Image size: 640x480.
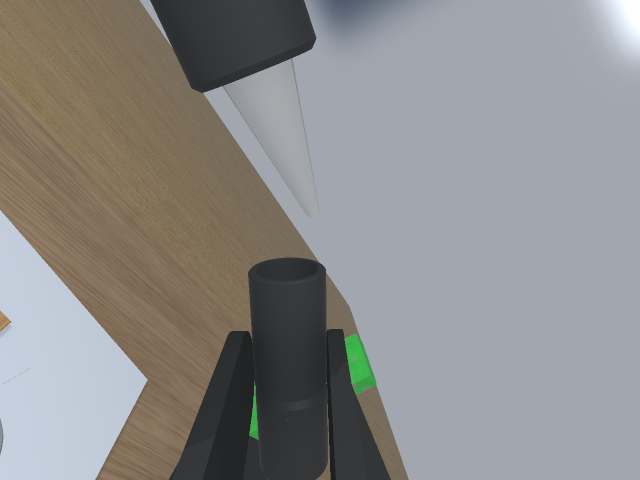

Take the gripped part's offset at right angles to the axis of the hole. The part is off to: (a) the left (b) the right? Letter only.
b
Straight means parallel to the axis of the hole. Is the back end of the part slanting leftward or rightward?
It slants leftward.
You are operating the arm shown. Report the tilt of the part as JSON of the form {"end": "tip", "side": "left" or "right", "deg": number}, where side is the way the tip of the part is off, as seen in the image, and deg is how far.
{"end": "tip", "side": "right", "deg": 20}
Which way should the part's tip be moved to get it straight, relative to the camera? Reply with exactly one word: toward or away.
toward
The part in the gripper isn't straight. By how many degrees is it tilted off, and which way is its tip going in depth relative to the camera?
10°, tip away from the camera
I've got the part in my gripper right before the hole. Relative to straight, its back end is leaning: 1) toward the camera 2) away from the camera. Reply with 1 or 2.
1
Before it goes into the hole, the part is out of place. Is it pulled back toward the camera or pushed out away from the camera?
Pulled back
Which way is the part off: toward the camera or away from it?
Toward the camera, 9 mm.
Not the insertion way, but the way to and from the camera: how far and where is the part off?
9 mm too close to the camera
